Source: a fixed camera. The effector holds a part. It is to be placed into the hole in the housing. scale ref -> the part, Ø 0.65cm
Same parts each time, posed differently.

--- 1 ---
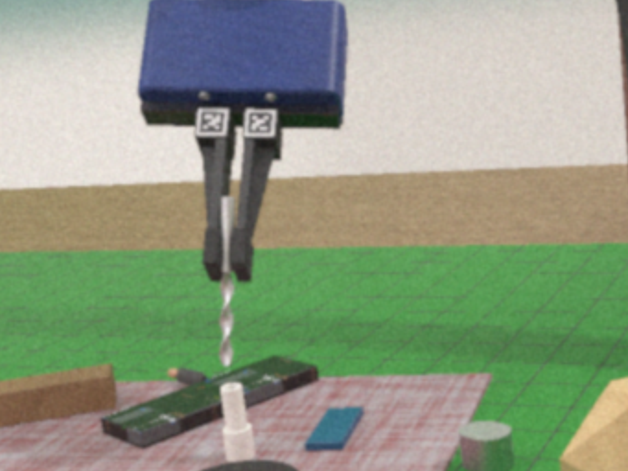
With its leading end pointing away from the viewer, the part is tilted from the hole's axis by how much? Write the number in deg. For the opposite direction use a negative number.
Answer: -9
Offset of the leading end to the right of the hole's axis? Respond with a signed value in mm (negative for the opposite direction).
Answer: -1
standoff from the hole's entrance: 10 mm

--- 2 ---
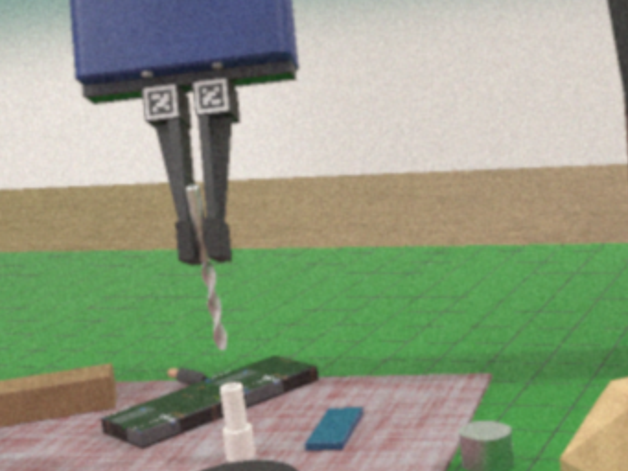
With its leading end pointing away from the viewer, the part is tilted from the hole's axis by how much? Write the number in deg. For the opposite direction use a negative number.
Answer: 5
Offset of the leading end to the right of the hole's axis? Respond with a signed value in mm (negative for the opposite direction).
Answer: -2
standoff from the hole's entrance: 20 mm

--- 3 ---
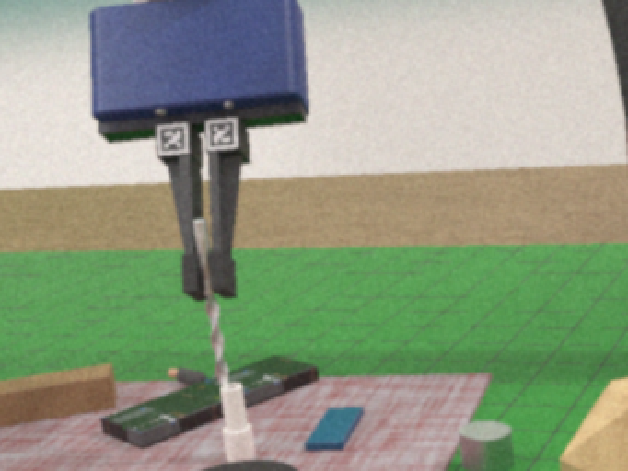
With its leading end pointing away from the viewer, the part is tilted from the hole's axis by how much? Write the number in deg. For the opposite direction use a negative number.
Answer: 0
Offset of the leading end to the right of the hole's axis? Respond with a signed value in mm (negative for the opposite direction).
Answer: -3
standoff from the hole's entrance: 2 mm

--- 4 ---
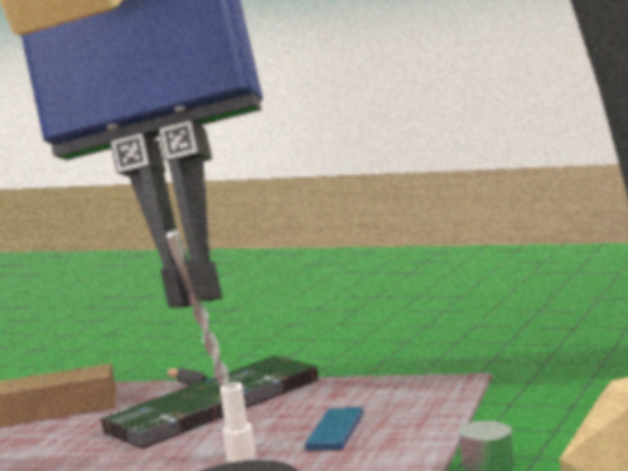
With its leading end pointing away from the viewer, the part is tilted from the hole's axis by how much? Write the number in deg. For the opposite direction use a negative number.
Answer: 6
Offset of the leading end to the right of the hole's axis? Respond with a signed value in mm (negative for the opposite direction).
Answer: -3
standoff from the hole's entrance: 0 mm

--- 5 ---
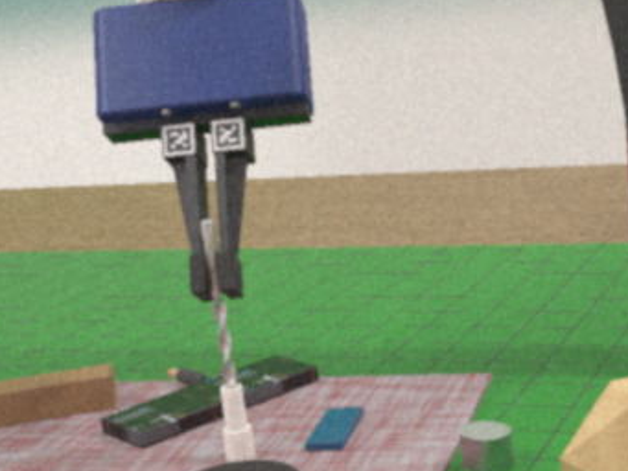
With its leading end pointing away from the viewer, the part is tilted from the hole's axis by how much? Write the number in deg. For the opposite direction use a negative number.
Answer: 0
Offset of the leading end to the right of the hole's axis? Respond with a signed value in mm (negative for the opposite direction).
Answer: 0
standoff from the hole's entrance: 1 mm

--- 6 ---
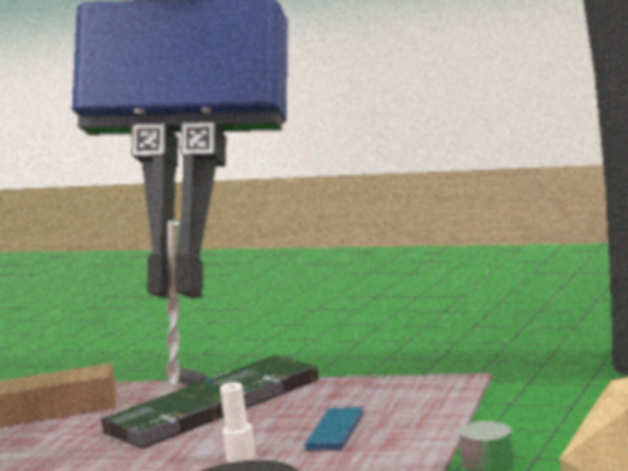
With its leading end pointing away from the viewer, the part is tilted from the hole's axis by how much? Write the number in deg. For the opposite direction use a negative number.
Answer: 2
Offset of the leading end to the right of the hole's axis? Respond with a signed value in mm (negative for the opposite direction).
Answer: -28
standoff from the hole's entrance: 1 mm

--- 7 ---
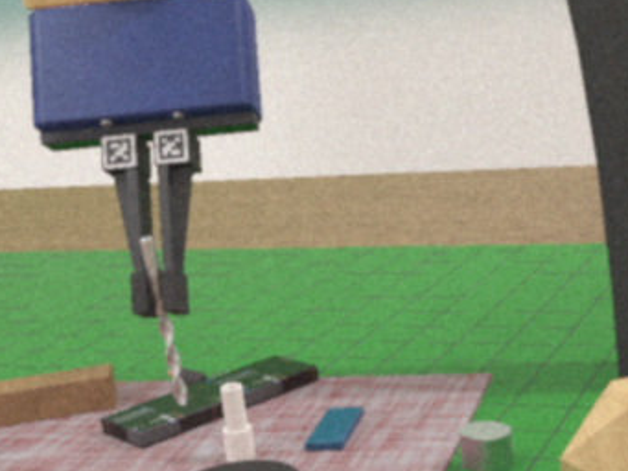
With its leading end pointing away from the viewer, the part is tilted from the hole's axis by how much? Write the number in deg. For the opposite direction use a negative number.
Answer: 2
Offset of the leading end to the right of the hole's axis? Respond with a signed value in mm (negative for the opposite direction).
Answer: -24
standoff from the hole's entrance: 0 mm

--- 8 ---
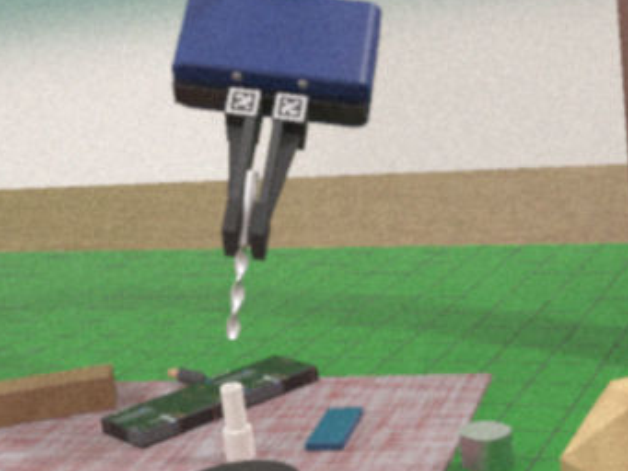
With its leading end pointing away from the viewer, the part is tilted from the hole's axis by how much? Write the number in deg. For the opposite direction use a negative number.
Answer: -15
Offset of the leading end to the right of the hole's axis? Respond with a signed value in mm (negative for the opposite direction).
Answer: 4
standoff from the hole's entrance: 25 mm
